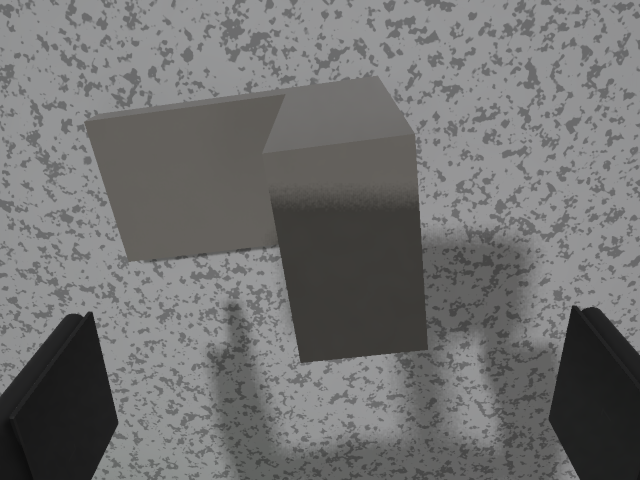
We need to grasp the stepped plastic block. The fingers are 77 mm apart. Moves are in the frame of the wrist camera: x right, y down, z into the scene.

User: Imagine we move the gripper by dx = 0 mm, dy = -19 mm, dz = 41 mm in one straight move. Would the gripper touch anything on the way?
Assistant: No
